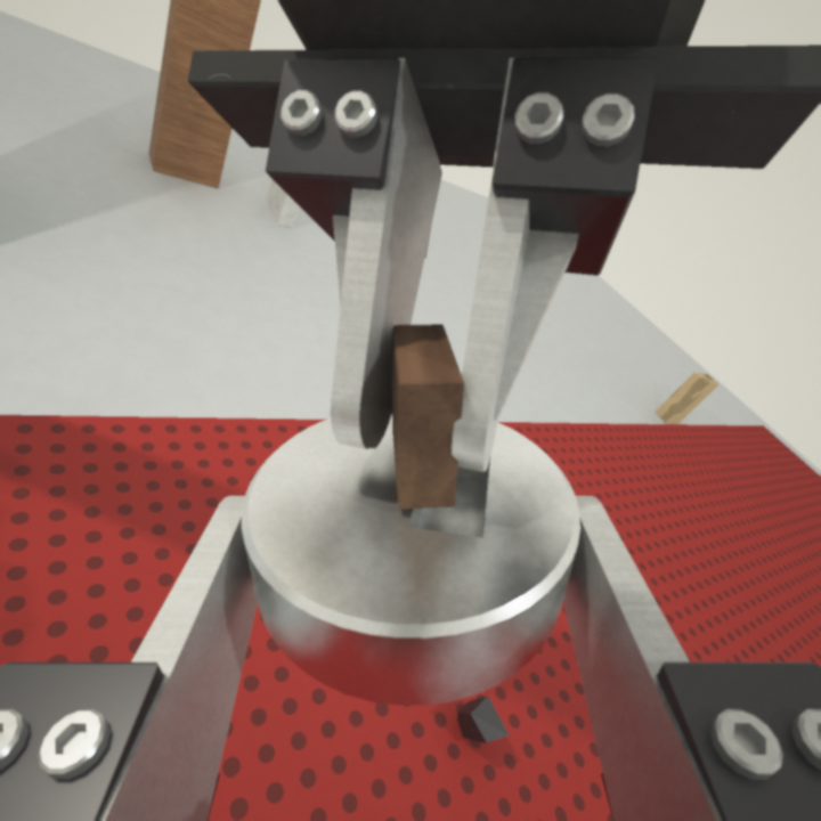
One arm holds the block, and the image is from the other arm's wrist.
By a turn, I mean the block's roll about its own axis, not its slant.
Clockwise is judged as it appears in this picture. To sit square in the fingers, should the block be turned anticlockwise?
No

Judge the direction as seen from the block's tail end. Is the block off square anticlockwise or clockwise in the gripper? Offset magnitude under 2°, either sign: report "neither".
Anticlockwise
